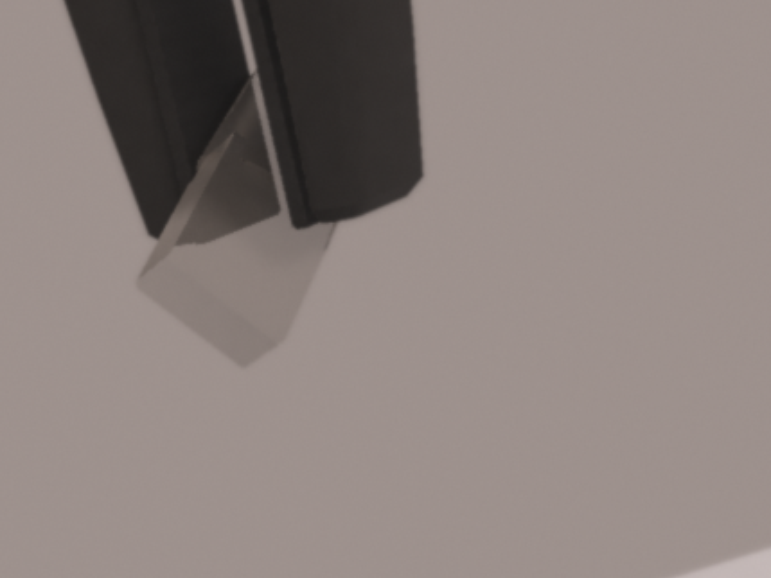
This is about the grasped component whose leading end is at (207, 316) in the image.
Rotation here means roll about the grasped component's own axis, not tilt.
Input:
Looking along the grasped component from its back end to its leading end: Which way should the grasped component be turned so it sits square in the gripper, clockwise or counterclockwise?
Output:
counterclockwise
